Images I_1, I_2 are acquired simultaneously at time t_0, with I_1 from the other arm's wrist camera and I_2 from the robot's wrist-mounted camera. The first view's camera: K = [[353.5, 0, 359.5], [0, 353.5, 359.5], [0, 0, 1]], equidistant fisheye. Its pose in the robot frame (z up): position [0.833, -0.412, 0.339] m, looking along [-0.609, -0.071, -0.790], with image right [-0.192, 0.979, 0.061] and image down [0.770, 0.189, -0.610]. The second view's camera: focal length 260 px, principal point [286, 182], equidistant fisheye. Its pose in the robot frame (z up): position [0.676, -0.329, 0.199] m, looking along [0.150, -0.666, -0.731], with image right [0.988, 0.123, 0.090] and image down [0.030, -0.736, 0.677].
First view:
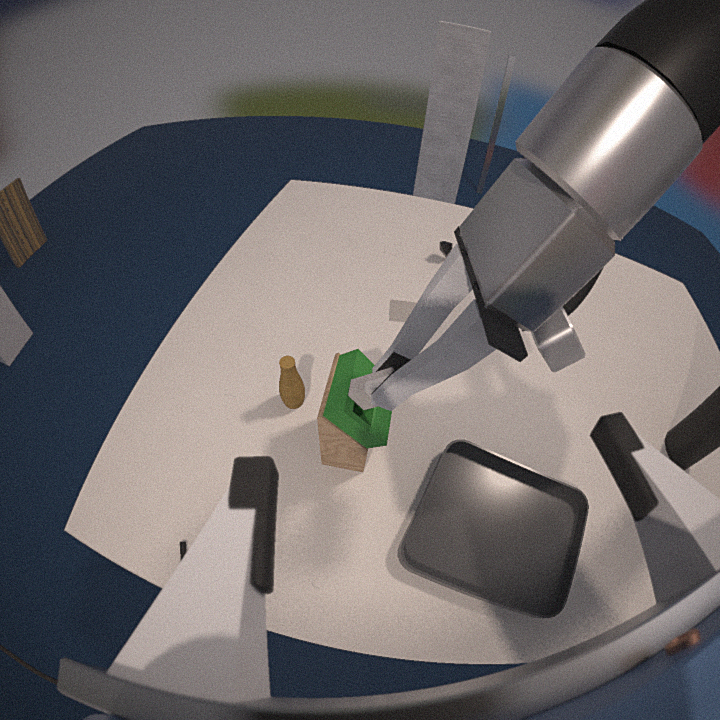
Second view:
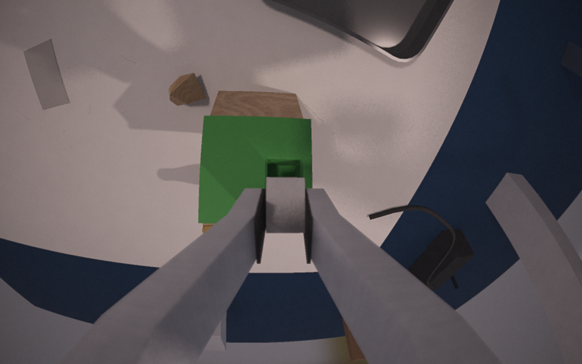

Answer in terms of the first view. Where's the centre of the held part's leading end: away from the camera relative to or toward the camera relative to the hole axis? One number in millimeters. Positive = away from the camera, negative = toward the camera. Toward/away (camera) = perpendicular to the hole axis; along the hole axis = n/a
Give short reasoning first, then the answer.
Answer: Tip at [357, 395], hole at [364, 408]
Gap along the axis ≈ 3.7 mm
Pushed straight in, it lands at [353, 396]
Its miss has a component of 7.9 px toward the camera
Scale that way ≈ 0.76 px/mm
Offset = 7.9 / 0.76 = 10.4 mm
So: -10.4
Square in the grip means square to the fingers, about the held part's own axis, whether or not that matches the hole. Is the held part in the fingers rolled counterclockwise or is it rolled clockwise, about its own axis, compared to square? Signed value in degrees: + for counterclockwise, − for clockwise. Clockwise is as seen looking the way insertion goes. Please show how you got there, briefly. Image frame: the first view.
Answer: Across its tip, its midline runs from [356, 403] to [358, 387]
Square in the fingers, that would run from [356, 402] to [358, 387]
So it's rolled about 0°
So: 0
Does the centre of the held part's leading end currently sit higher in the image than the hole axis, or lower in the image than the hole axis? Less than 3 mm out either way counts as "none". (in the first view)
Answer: Higher
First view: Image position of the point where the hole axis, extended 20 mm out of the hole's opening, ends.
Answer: [386, 404]
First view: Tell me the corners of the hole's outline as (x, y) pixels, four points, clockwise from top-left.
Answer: [357, 391], [375, 406], [371, 425], [353, 410]
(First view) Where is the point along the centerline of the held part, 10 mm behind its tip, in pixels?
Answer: [368, 391]
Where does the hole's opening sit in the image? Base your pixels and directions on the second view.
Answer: [284, 181]
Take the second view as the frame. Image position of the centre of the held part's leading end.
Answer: [280, 210]
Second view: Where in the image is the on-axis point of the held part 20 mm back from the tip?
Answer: [283, 207]
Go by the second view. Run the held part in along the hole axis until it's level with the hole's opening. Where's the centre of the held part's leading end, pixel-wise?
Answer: [279, 210]
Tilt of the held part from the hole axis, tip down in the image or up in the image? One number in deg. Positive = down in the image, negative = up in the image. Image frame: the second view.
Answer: 2
